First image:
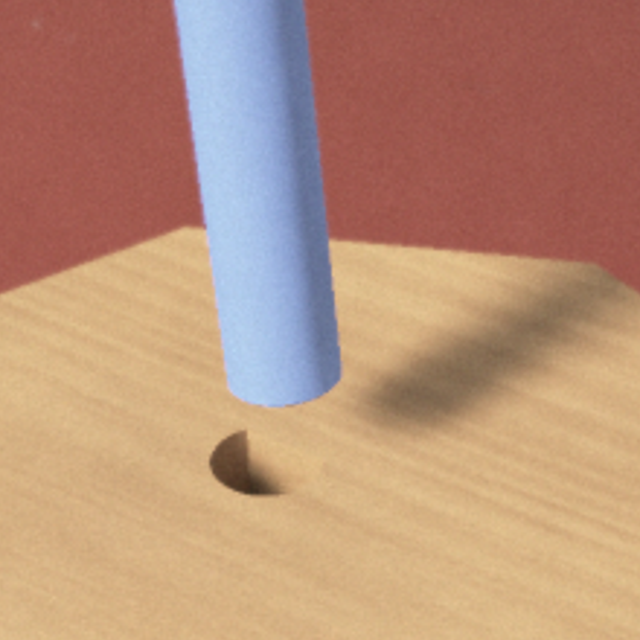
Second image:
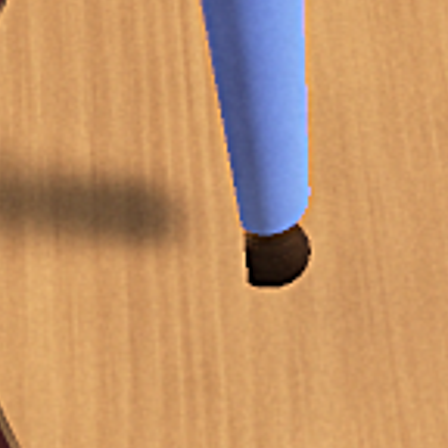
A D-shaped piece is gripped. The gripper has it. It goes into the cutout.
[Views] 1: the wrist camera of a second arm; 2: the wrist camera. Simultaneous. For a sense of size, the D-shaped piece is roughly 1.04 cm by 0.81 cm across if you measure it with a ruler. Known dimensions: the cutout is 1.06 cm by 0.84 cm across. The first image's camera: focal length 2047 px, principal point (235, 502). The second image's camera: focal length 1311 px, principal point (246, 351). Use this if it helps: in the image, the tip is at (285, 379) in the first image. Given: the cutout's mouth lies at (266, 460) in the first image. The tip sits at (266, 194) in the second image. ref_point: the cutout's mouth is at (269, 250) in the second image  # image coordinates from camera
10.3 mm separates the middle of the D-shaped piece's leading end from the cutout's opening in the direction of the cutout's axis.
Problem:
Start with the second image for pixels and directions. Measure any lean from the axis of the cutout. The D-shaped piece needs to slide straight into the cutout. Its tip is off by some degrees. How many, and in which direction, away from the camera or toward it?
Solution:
8 degrees, away from the camera.

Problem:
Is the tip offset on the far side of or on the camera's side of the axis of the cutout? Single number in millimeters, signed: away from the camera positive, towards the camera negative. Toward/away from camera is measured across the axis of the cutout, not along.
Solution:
2.4

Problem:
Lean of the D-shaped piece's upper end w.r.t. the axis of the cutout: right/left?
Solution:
left

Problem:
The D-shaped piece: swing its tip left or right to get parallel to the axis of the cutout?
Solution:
left

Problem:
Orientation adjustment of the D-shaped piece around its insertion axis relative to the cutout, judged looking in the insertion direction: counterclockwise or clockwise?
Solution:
counterclockwise

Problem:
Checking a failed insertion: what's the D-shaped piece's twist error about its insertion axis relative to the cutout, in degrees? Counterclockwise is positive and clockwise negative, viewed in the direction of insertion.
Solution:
-5°
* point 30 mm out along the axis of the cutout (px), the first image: (256, 180)
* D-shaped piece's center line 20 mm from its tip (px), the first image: (260, 173)
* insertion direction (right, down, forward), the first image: [0.04, 0.77, 0.63]
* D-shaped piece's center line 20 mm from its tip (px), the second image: (258, 126)
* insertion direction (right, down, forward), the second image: [0.02, 0.38, 0.93]
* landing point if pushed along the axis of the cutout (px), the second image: (266, 234)
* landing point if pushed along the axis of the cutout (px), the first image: (287, 469)
